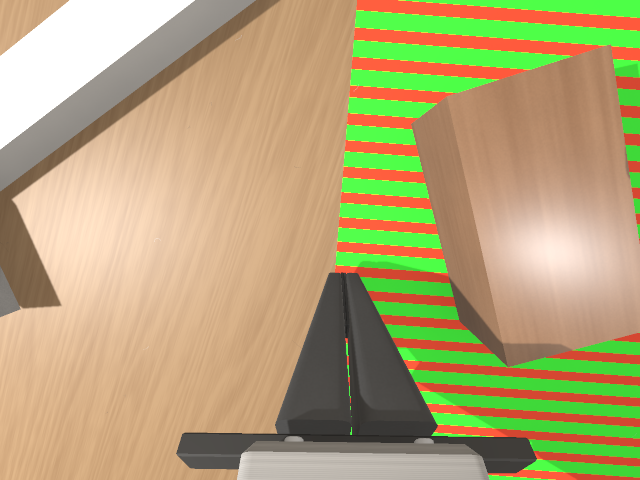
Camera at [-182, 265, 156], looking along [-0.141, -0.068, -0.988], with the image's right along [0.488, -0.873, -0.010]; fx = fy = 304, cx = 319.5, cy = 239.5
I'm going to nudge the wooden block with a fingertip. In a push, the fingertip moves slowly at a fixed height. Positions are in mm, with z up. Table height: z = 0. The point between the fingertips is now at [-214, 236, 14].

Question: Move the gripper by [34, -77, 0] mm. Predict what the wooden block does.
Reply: It slides, and turns counterclockwise by about 30° (seen from above).

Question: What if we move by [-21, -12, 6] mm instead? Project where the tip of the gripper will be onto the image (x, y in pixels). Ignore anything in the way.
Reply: [343, 331]

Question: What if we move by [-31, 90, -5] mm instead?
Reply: [152, 243]

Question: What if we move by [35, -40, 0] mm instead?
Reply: [452, 257]

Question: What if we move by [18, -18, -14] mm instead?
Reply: [388, 258]
